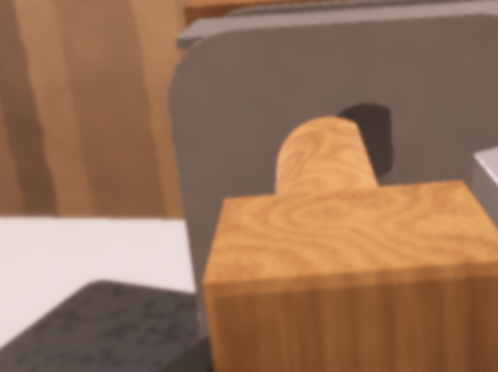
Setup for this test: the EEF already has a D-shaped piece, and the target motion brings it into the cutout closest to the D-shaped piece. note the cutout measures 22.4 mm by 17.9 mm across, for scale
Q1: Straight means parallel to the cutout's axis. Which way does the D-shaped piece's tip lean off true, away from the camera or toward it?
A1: Away

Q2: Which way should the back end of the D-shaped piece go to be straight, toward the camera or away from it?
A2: Away from the camera, by 3°.

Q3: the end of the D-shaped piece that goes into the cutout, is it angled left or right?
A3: left

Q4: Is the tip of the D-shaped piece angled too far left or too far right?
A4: Too far left

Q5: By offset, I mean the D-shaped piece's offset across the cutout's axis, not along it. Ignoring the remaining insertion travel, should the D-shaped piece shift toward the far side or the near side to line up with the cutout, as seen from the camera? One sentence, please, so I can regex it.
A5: It should shift toward the far side.

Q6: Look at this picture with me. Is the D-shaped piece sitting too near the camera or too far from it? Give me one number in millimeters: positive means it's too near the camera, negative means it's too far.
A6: +9.6 mm

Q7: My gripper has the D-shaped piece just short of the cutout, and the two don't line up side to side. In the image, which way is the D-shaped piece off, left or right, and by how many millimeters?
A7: Left, 9.0 mm

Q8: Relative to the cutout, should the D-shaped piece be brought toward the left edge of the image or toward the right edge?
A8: It should be brought toward the right edge.

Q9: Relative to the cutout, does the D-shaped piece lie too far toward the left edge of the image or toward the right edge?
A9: It lies too far toward the left edge.
